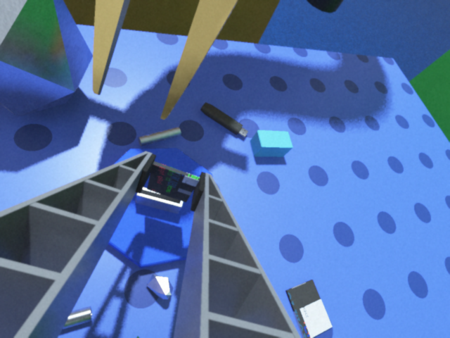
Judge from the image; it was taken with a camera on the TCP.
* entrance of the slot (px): [160, 196]
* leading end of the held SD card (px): [167, 194]
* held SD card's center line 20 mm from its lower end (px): [172, 180]
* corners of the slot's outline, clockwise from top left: [141, 188], [181, 199], [180, 204], [139, 193]
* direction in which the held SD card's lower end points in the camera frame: [-0.33, 0.44, 0.83]
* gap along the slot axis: 8 mm
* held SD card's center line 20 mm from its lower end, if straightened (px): [172, 180]
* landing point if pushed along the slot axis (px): [165, 199]

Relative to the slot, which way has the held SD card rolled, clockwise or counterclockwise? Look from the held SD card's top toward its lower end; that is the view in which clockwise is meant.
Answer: clockwise

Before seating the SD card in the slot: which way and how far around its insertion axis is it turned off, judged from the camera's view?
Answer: clockwise 3.2°
